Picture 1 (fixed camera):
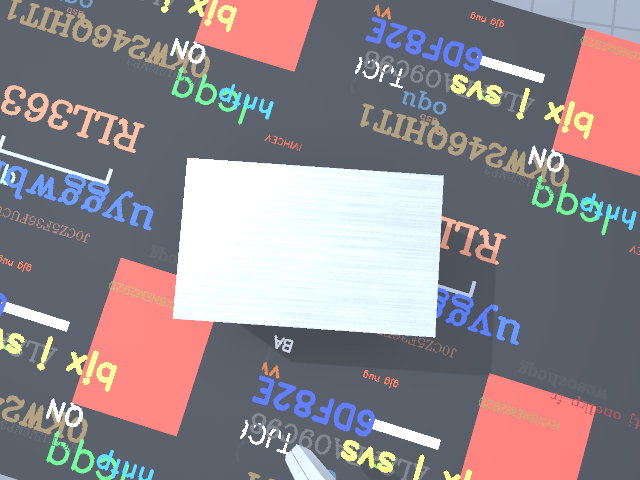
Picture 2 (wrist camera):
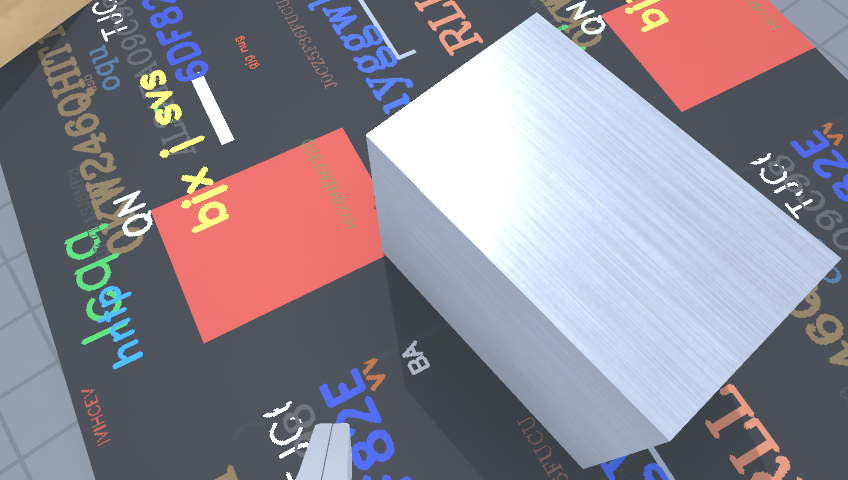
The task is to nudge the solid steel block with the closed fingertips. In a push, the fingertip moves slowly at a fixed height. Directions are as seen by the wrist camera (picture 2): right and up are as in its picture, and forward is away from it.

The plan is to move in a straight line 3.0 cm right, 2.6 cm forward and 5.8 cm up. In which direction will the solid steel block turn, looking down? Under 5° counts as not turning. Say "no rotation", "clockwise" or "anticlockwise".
clockwise
